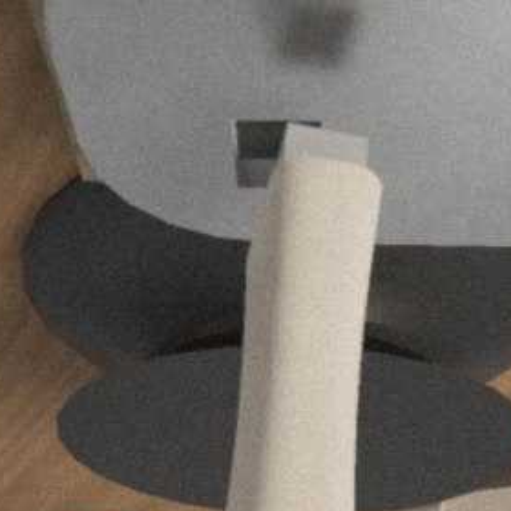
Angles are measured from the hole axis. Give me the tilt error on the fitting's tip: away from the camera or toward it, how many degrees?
Away from the camera, 4°
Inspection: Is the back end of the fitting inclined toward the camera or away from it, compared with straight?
The back end is inclined 4° toward the camera.
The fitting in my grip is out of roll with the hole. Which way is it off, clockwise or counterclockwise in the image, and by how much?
Clockwise, by 11°.
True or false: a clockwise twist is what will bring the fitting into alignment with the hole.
False
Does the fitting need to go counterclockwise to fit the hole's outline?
Yes
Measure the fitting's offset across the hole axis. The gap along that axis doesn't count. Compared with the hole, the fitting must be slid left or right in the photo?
Left
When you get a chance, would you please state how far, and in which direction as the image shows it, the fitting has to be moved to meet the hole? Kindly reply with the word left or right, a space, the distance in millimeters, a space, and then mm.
left 3 mm
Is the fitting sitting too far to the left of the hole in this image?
No
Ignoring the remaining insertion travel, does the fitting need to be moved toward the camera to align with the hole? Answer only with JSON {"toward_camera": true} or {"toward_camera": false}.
{"toward_camera": false}
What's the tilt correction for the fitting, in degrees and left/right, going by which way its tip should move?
3° left
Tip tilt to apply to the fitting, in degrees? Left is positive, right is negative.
+3°
